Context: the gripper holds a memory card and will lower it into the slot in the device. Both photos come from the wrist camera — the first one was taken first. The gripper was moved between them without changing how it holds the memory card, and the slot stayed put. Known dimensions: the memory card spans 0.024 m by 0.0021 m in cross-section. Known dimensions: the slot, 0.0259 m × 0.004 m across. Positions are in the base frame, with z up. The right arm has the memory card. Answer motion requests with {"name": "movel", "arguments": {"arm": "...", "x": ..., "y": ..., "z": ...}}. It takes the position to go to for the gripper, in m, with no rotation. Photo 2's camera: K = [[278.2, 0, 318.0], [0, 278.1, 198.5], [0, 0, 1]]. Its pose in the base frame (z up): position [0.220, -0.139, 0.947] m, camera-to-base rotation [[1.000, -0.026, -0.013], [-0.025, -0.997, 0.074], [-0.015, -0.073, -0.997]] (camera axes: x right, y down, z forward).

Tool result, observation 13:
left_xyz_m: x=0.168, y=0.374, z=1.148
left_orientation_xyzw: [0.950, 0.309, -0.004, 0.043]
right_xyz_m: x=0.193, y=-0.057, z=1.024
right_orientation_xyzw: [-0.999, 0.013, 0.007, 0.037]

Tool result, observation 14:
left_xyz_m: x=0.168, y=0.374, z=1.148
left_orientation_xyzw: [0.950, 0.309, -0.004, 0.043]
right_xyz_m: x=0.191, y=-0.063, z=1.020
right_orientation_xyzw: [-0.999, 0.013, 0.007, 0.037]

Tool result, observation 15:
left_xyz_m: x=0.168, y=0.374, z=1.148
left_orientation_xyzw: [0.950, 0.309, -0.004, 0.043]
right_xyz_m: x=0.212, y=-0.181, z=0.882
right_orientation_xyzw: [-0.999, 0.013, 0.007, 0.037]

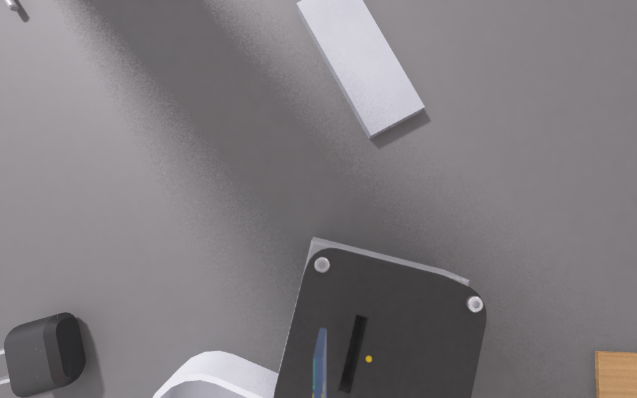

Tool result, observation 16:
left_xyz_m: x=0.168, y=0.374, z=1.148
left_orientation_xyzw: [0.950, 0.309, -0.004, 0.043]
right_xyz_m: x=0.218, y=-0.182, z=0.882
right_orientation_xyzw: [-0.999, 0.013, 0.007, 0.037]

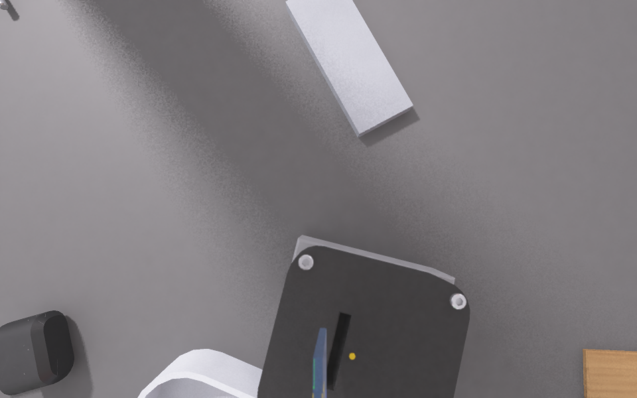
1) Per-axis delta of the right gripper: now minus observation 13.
x=0.025, y=-0.125, z=-0.142
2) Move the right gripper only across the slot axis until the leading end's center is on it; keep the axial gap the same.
{"name": "movel", "arguments": {"arm": "right", "x": 0.223, "y": -0.181, "z": 0.882}}
